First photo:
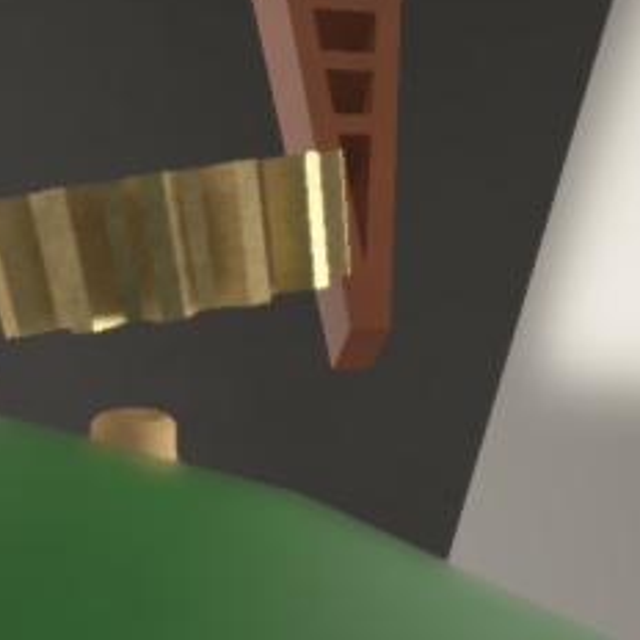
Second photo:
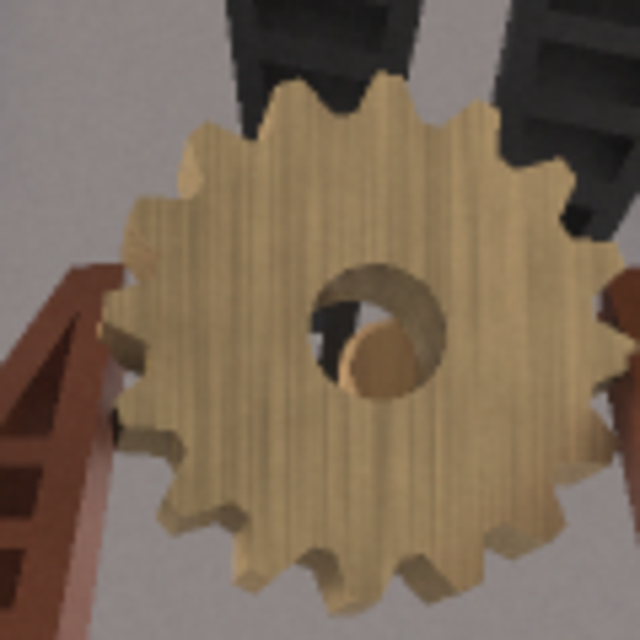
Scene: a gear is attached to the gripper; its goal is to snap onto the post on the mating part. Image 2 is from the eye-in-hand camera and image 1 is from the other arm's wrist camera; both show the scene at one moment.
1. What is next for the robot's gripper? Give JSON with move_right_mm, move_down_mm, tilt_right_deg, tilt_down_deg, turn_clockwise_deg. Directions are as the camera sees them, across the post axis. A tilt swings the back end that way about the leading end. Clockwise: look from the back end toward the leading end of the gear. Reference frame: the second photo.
{"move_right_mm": 3.9, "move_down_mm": -2.5, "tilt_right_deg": -9, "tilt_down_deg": 0, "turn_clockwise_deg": 0}
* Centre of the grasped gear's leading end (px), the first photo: (161,295)
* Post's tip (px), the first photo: (132,415)
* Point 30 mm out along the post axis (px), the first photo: (117,107)
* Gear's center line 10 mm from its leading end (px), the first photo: (143,195)
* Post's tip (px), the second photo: (393,368)
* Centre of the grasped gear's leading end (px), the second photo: (352,364)
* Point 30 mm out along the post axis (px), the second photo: (411,279)
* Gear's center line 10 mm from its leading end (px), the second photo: (375,335)
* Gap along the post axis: 1.27 cm
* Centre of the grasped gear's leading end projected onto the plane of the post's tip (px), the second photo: (350,395)
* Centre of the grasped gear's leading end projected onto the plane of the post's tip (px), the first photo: (164,410)
